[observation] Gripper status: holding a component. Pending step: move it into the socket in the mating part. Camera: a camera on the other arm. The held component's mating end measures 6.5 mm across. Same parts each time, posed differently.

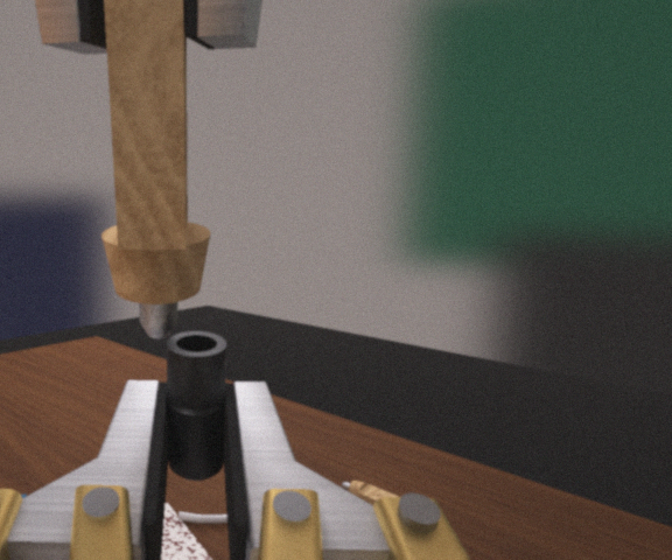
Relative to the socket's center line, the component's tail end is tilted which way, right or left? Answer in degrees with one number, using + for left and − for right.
0
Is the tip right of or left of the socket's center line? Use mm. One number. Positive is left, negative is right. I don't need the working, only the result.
6
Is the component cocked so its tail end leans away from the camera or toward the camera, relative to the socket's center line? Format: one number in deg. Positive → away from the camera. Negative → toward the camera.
-3
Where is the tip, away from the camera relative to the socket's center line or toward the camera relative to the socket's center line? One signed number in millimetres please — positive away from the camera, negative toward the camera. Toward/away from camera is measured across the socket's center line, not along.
3
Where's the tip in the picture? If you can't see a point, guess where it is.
(159, 333)
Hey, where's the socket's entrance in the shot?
(196, 343)
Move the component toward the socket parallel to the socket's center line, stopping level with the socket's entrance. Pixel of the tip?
(159, 334)

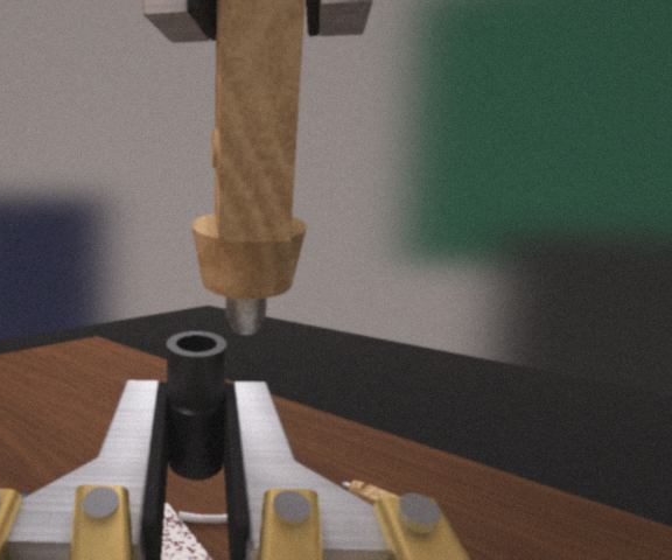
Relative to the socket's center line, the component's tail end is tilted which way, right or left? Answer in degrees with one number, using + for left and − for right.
0
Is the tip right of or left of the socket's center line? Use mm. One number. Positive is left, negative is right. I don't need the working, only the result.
-8
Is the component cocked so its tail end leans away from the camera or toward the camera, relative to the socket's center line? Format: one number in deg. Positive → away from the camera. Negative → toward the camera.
-4
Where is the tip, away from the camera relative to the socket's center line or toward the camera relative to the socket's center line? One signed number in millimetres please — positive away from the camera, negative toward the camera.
1
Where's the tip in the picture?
(245, 329)
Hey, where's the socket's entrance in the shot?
(196, 343)
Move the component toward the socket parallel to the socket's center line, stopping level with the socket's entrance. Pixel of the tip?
(244, 342)
